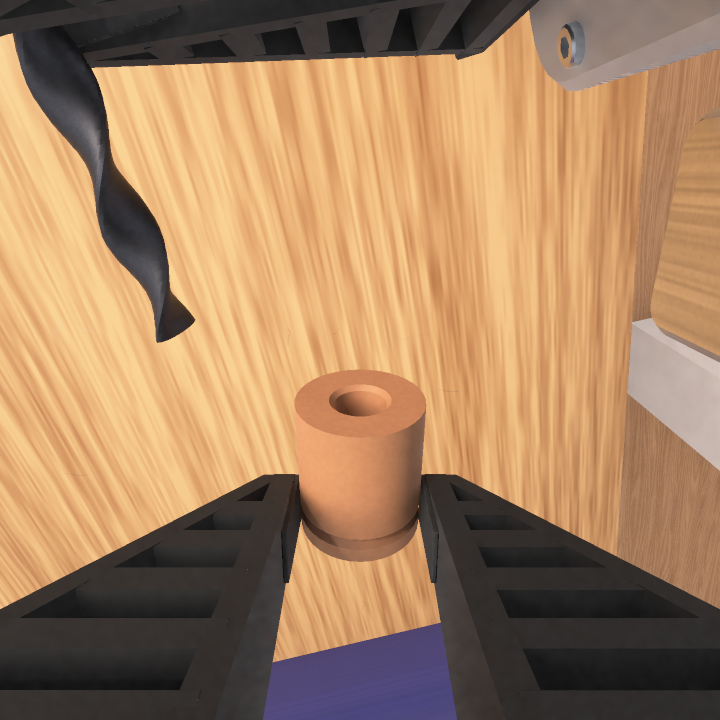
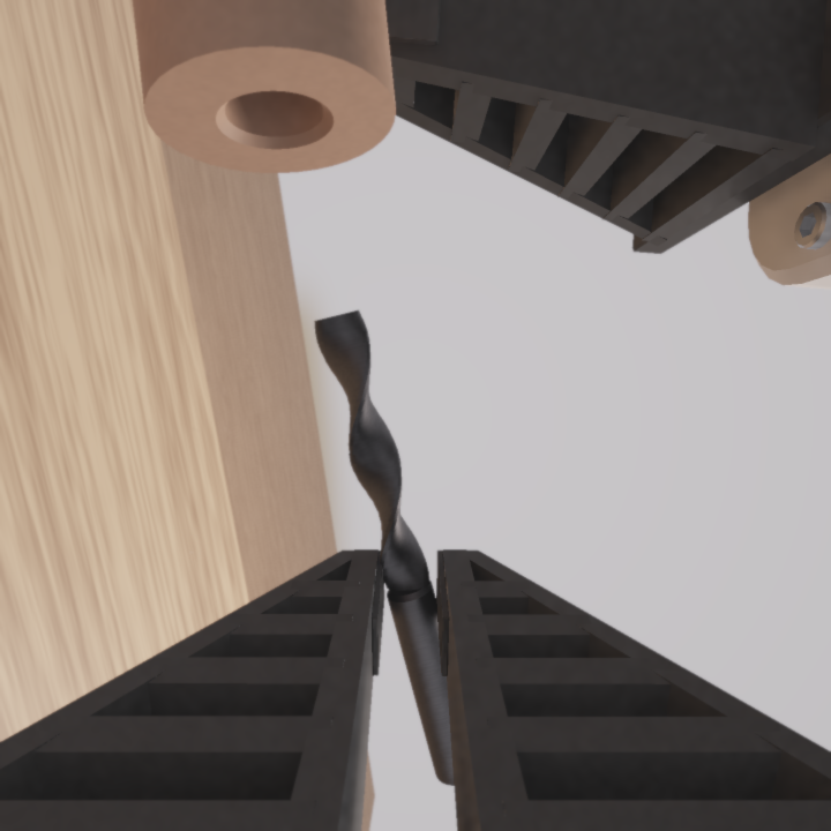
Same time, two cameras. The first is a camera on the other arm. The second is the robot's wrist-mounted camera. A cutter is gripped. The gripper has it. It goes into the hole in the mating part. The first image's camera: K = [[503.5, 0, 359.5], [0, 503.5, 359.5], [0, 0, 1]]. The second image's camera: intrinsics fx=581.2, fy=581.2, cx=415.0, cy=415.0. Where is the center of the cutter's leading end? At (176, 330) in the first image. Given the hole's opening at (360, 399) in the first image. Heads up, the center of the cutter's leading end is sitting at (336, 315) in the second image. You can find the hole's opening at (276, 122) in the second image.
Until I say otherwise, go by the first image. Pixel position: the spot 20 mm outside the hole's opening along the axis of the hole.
(360, 263)
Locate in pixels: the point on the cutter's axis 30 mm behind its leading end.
(60, 76)
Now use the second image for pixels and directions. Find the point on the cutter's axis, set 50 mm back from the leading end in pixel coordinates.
(430, 671)
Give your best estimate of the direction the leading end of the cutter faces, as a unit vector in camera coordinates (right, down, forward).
[-0.23, -0.95, -0.20]
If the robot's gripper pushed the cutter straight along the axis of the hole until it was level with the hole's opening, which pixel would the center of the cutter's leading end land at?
(327, 222)
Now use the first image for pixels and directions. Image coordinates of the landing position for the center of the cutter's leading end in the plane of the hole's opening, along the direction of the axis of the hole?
(188, 402)
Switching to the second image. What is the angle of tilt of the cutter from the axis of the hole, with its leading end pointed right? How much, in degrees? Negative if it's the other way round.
-9.2
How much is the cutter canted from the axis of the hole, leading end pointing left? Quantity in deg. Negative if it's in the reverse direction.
9.2
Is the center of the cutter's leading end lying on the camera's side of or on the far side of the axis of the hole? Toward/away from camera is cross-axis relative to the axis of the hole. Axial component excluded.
far side
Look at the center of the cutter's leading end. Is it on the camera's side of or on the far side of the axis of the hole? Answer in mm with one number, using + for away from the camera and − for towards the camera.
24.2
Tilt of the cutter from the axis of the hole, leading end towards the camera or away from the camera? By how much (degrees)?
towards, 9.9°
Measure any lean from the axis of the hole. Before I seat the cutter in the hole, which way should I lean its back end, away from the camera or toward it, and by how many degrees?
Toward the camera, by 9.9 degrees.
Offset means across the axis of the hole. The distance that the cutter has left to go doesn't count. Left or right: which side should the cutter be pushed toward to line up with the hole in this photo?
left
